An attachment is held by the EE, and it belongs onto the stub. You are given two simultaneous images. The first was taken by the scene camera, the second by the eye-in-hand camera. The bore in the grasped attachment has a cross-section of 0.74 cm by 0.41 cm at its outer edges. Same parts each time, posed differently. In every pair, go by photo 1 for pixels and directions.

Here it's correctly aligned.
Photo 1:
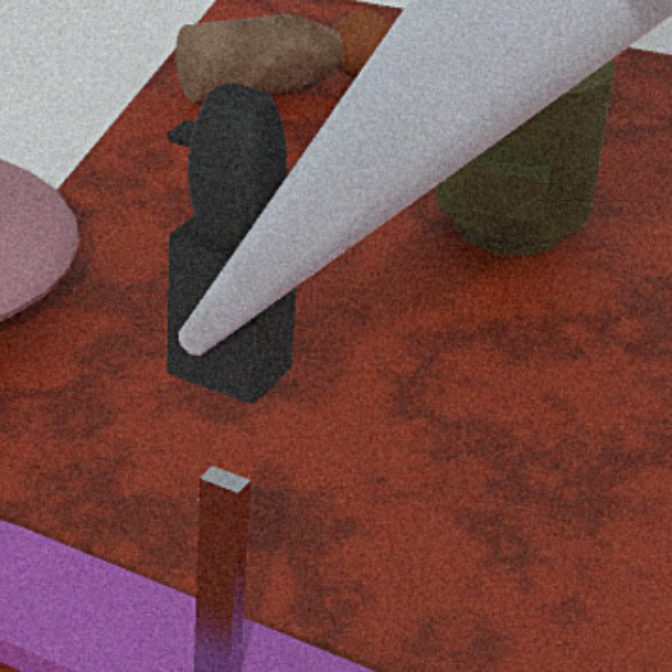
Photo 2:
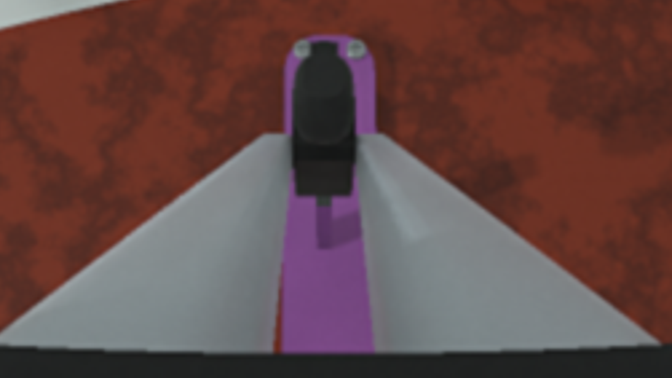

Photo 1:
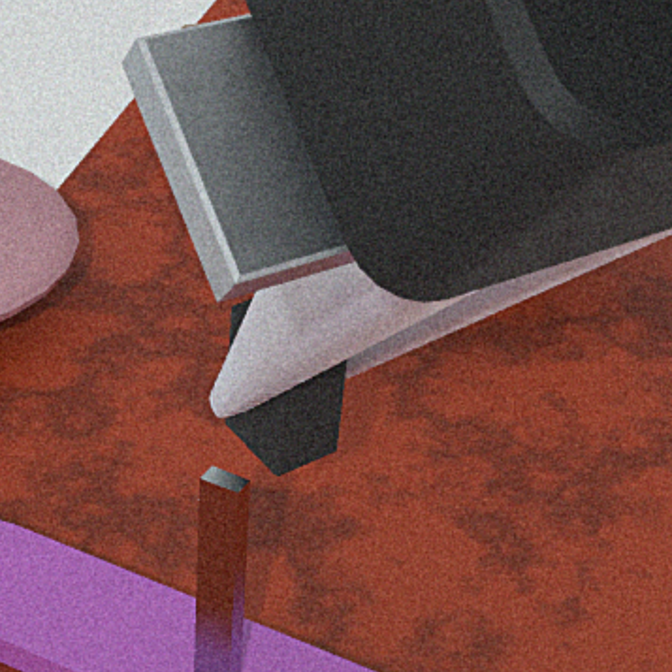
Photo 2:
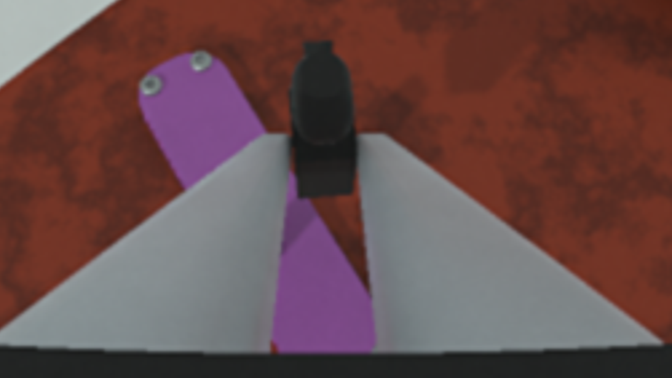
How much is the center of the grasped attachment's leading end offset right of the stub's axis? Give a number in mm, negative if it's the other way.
9

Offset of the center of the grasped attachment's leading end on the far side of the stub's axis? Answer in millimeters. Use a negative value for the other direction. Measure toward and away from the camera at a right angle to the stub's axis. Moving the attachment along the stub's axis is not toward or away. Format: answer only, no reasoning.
9

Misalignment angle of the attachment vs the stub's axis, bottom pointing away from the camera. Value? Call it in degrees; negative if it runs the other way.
5.9

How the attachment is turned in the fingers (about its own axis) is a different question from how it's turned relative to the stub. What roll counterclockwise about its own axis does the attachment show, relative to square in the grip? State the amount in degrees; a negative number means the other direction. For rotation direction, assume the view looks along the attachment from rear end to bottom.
5.0
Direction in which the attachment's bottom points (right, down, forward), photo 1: [-0.10, 0.76, 0.64]

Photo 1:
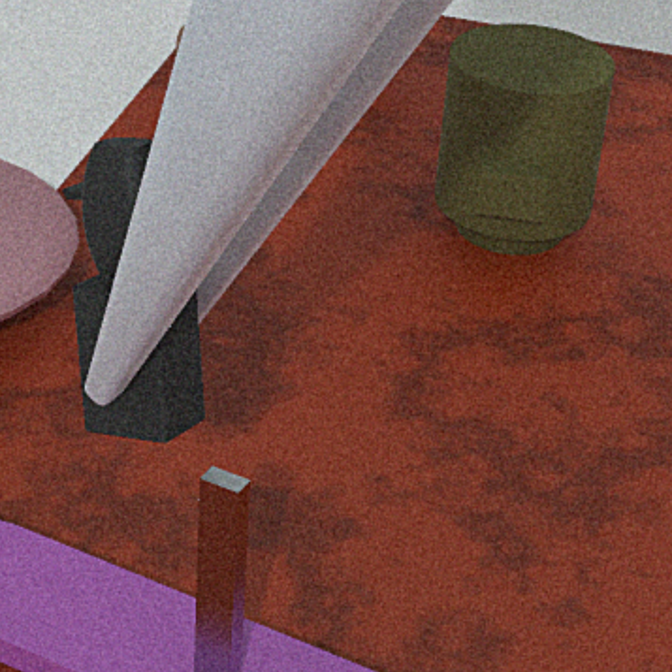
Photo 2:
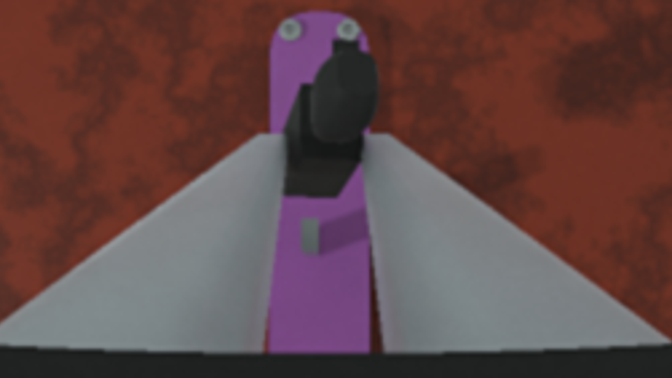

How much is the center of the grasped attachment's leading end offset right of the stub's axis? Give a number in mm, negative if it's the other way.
-13

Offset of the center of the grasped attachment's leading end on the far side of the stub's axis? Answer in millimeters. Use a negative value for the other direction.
8

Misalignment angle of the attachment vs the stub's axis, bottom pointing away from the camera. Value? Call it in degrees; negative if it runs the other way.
-16.0

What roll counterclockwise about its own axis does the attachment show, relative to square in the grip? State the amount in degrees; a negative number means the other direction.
1.2
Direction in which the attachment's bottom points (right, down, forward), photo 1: [0.03, 0.95, 0.32]

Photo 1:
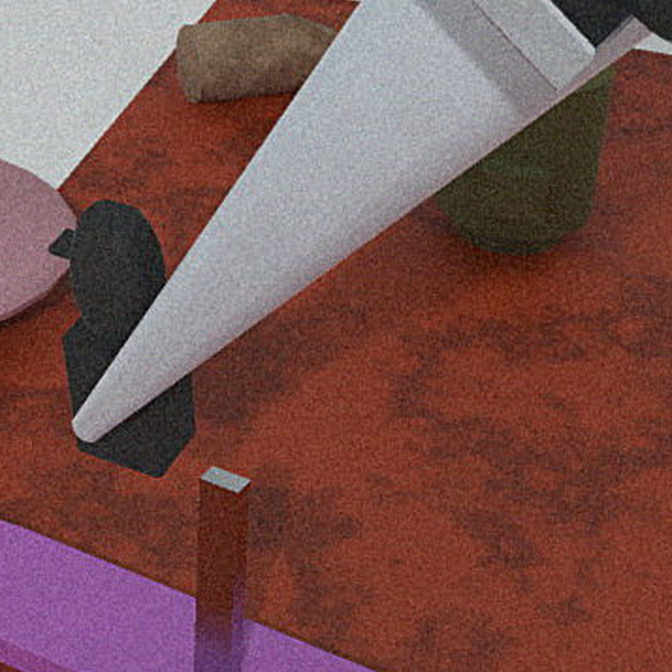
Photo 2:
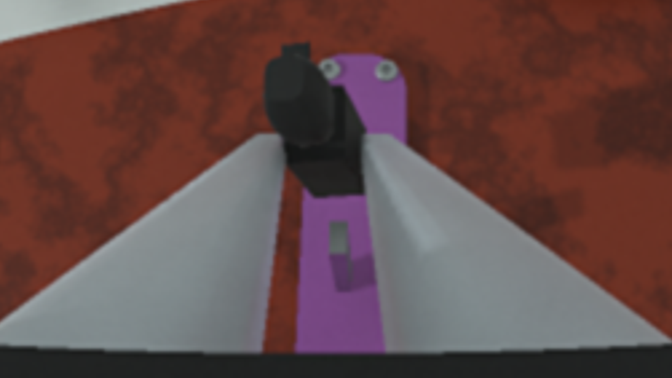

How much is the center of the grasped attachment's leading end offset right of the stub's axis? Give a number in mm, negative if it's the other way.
-14

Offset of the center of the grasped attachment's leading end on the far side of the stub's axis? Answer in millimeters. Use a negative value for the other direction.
8

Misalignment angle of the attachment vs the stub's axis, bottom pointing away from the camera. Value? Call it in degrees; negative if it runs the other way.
8.9

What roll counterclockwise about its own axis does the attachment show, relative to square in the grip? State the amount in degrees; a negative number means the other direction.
0.0
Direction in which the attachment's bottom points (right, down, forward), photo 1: [-0.01, 0.73, 0.69]

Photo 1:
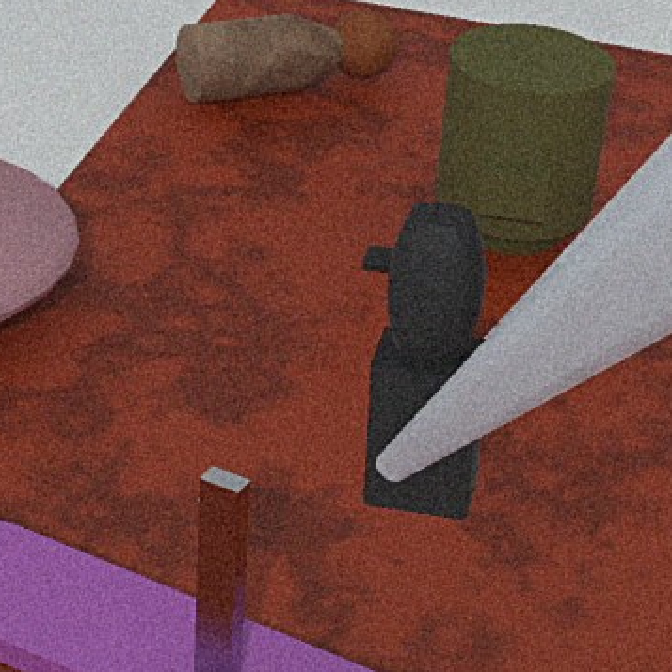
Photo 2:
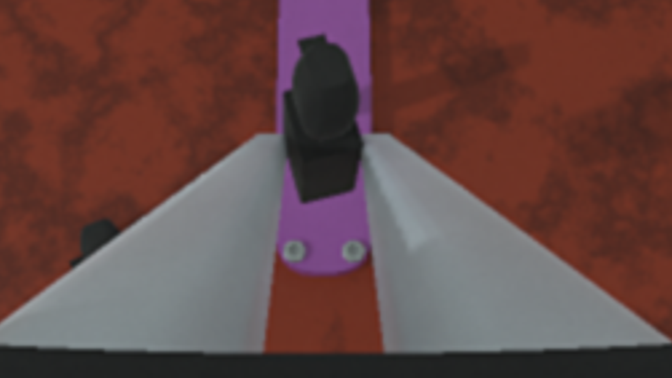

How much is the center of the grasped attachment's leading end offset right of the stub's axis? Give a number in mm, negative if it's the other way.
31

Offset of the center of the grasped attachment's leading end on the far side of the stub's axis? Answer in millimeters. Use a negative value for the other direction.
-14

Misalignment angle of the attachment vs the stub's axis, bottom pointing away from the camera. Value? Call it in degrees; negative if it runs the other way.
-3.4

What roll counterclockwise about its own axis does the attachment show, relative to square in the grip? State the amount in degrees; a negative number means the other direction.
15.8
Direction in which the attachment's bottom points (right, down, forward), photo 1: [-0.05, 0.86, 0.51]

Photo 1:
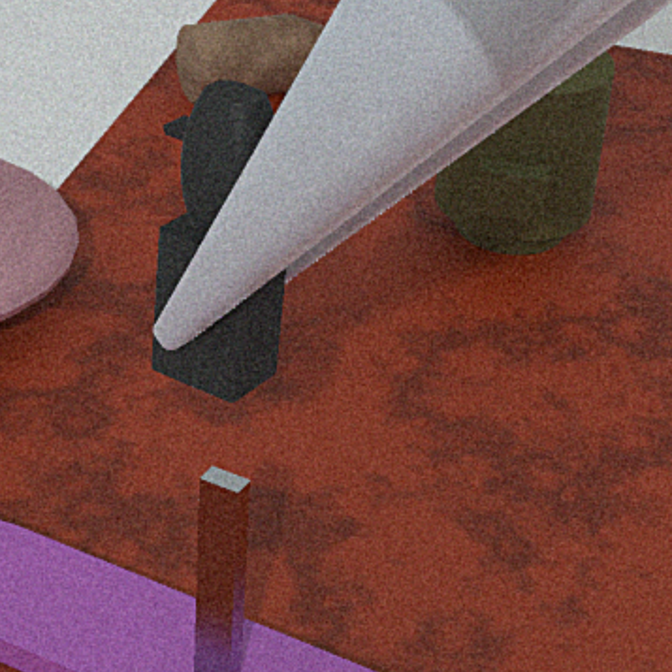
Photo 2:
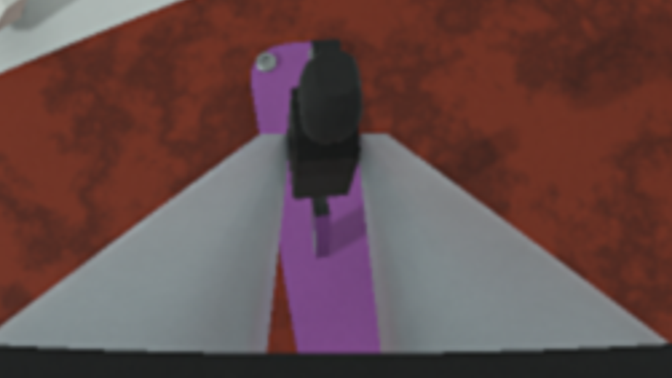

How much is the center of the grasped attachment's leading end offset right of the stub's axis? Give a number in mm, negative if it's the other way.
-2

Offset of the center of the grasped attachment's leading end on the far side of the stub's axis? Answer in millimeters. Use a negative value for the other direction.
1

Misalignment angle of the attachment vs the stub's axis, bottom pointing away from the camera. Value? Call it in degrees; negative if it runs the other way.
-3.7

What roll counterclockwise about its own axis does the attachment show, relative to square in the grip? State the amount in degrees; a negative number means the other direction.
6.0
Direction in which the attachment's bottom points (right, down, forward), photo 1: [-0.11, 0.86, 0.50]
